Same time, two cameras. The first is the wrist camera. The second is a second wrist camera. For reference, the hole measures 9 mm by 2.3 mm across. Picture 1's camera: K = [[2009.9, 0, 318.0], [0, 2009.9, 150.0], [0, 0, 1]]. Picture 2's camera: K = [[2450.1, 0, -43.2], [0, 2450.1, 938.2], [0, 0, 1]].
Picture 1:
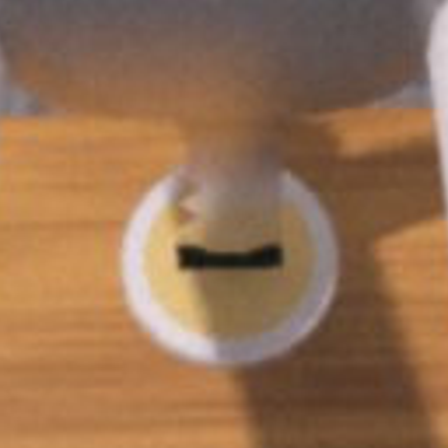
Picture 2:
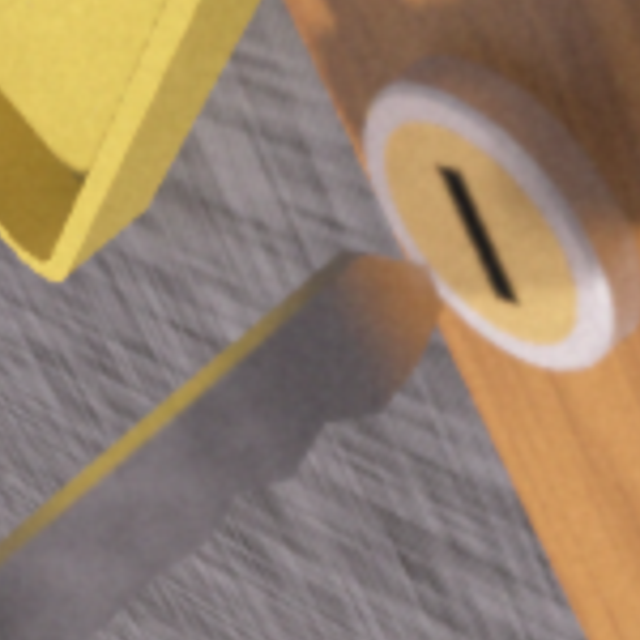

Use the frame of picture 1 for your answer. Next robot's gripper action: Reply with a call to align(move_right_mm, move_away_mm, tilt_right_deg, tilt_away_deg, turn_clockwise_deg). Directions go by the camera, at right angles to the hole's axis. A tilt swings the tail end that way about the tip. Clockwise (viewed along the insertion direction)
align(0.0, 0.0, 0, 0, 0)
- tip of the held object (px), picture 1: (228, 241)
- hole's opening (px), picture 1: (229, 256)
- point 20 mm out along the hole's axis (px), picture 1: (224, 173)
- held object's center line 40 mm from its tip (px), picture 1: (216, 42)
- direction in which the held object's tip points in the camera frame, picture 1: [-0.02, 0.36, 0.93]
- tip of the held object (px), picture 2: (425, 281)
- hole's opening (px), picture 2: (479, 235)
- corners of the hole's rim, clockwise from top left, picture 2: (434, 162), (461, 168), (522, 306), (496, 299)
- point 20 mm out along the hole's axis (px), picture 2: (203, 473)
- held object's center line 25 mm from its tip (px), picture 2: (76, 581)
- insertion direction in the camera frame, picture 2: [0.75, -0.65, 0.10]
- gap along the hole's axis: 4 mm
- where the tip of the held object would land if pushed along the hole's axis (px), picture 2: (479, 235)
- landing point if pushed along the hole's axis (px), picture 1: (229, 256)
